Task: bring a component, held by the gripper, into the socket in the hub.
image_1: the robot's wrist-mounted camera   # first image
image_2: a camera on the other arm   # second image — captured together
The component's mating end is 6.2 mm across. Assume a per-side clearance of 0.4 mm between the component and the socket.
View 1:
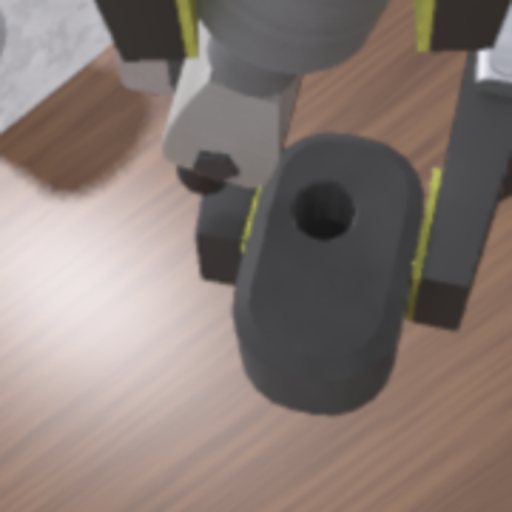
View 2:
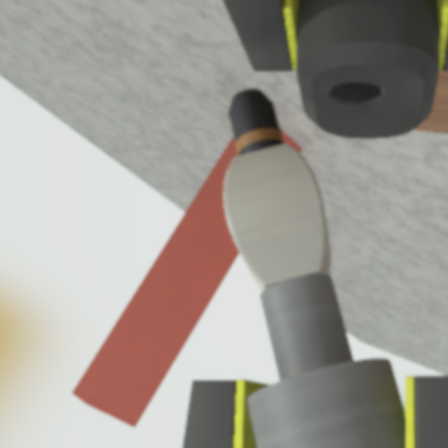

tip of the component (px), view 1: (200, 177)
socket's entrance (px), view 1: (324, 210)
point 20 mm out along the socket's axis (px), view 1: (322, 127)
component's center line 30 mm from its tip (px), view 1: (260, 40)
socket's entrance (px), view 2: (356, 94)
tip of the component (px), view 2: (248, 97)
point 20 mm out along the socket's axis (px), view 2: (355, 238)
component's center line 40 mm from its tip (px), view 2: (321, 389)
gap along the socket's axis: 1 mm
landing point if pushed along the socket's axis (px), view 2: (248, 91)
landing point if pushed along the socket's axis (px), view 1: (200, 180)
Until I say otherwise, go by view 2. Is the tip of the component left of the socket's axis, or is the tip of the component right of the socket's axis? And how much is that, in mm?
left, 15 mm
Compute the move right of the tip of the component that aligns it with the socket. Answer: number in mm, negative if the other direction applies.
+15
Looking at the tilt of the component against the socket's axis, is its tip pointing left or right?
left
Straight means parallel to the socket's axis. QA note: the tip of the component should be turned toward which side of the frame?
Right
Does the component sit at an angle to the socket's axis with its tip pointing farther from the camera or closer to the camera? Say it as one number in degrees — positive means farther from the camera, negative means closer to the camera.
+6
